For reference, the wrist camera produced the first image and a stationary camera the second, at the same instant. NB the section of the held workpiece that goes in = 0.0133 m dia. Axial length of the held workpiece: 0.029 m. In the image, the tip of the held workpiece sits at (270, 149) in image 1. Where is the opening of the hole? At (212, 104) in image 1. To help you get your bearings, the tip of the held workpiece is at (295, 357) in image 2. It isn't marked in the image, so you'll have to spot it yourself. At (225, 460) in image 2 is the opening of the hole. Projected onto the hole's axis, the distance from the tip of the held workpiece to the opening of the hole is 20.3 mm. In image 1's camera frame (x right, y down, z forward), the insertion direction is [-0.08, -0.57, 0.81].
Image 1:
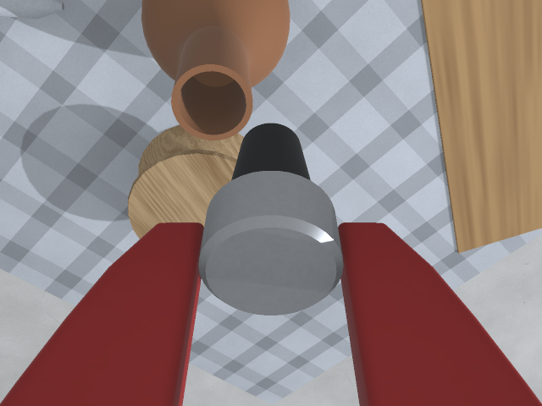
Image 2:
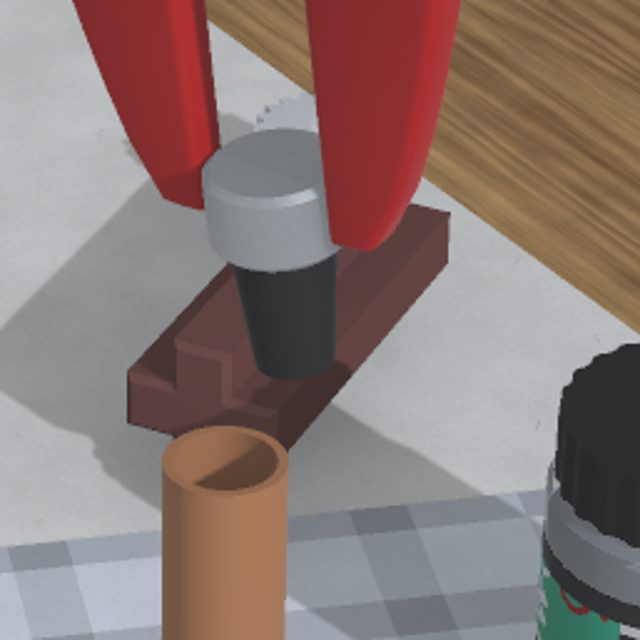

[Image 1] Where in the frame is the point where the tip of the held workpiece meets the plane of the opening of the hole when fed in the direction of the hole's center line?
(263, 103)
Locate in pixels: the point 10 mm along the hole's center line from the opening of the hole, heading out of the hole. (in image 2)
(226, 398)
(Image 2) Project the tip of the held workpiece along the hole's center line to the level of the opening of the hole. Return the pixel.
(291, 486)
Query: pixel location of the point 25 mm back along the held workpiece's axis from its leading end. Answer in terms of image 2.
(277, 192)
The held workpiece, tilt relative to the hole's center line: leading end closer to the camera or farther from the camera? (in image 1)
Closer
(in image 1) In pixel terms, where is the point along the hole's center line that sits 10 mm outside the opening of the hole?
(211, 125)
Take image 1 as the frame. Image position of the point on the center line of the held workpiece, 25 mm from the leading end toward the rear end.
(270, 250)
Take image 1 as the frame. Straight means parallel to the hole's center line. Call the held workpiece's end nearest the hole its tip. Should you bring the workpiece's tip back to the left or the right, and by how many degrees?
The left, 5°
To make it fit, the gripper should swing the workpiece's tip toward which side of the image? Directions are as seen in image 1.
Left
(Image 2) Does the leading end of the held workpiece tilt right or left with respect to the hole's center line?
Right
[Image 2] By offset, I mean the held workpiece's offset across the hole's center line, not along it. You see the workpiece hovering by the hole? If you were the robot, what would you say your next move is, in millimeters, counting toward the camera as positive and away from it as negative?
-6 mm
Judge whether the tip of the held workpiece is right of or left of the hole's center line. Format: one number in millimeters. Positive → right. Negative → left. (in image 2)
+9
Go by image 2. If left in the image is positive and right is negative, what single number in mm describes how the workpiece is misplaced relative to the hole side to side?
-9 mm
